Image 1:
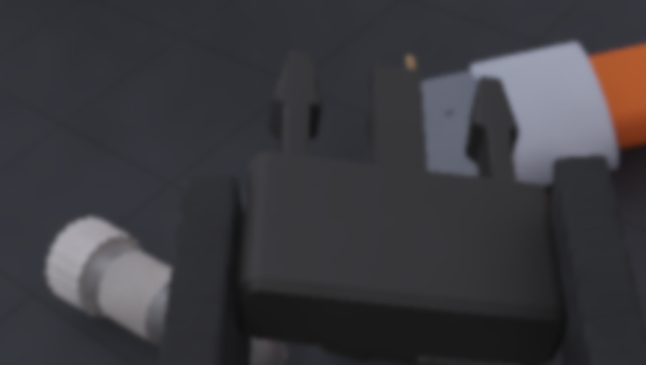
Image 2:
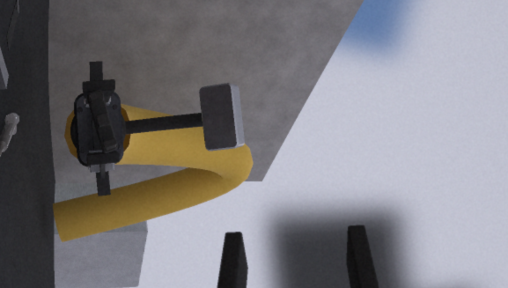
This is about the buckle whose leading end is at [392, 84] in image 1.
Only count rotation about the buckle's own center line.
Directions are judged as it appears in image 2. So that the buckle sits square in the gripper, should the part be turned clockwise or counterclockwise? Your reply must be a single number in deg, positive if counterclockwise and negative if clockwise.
-12.9
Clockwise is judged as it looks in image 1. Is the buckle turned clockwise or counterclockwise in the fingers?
Clockwise
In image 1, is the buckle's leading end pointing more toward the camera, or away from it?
Away
